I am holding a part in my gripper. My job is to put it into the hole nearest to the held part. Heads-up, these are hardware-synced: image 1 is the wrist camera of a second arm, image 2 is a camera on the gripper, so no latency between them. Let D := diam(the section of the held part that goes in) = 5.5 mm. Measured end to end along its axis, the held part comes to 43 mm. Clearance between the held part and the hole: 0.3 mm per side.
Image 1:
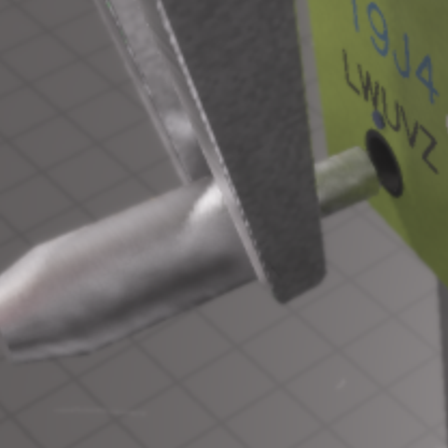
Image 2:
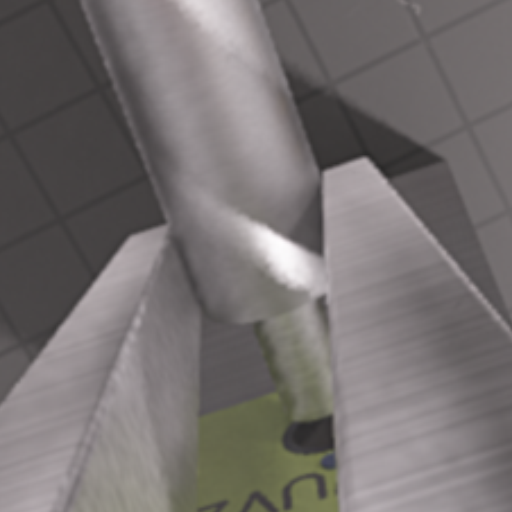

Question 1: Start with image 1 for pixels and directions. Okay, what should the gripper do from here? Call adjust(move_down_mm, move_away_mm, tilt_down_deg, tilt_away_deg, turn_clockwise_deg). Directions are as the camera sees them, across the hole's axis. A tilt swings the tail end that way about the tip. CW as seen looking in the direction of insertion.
adjust(0.0, 0.1, 0, 0, 0)
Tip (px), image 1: (372, 168)
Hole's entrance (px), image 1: (384, 163)
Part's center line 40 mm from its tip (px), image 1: (22, 318)
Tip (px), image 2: (322, 410)
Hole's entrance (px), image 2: (329, 426)
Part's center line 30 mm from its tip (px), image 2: (187, 49)
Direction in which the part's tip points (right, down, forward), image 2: [0.33, 0.87, 0.36]
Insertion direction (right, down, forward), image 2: [0.33, 0.87, 0.36]
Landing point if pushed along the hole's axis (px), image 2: (329, 427)
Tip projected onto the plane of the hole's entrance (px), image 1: (384, 163)
